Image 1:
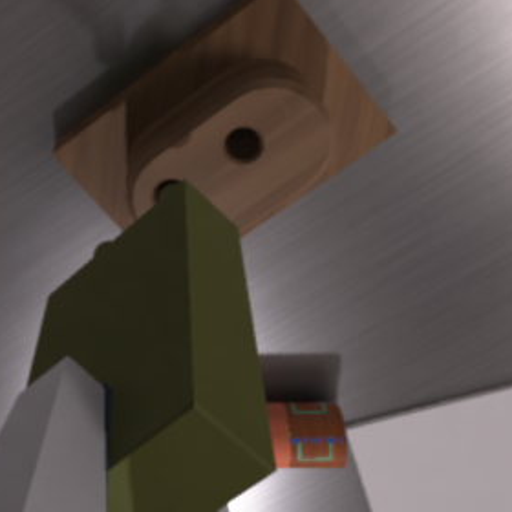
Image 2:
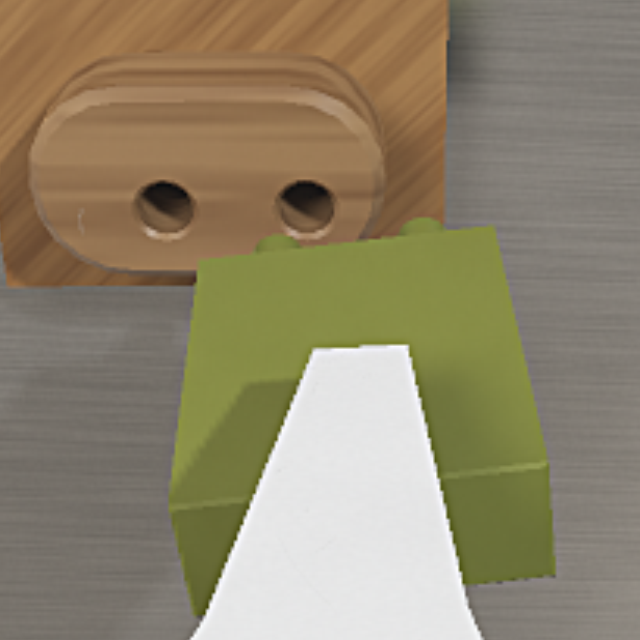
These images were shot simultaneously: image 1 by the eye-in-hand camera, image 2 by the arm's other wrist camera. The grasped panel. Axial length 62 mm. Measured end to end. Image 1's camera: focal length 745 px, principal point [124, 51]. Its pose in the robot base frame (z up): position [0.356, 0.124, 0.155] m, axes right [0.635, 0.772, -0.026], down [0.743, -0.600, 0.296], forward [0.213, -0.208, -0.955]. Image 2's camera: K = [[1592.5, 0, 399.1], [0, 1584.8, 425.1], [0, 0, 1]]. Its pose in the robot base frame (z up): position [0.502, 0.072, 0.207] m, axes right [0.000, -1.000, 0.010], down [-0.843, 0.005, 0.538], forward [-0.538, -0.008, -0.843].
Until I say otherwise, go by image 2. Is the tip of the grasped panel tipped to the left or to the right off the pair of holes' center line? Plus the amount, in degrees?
Left, 2°
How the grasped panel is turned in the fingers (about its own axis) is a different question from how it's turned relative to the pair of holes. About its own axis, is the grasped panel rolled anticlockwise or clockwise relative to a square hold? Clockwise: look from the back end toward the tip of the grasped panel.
Anticlockwise
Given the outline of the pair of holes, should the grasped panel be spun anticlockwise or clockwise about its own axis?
Clockwise
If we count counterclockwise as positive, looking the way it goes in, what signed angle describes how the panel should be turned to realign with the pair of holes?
-6°
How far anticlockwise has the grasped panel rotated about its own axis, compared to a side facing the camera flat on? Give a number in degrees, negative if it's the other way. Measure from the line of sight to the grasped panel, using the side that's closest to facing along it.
4
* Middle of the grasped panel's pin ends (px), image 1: [143, 225]
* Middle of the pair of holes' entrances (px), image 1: [206, 171]
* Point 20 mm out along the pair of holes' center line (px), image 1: [215, 223]
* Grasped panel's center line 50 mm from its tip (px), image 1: [130, 435]
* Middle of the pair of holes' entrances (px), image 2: [235, 210]
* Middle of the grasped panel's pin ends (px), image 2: [350, 247]
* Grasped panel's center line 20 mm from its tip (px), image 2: [354, 325]
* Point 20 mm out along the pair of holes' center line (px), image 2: [222, 282]
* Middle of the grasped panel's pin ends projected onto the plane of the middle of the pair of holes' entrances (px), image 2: [351, 222]
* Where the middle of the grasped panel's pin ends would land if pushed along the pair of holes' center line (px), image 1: [143, 206]
